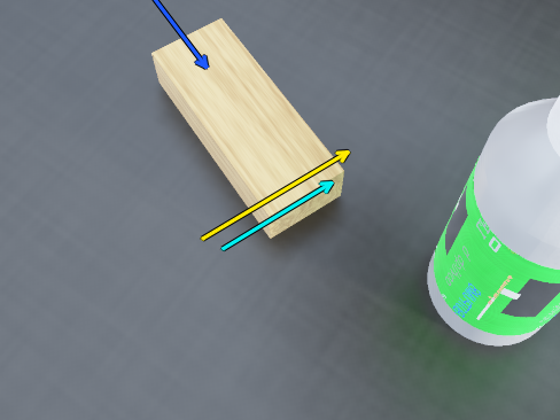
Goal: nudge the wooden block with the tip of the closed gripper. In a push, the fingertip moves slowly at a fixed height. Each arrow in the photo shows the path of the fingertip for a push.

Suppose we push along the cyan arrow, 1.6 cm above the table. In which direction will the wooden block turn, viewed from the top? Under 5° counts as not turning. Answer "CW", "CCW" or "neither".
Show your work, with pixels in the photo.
The push goes from [223, 248] to [331, 183].
In the photo, it goes mostly right.
The center of mass is at [244, 123]. Projected to the push's height, it's at [244, 117].
The push's line passes below the center of mass.
Pushing right, below the center of mass, turns it counterclockwise.
Answer: CCW
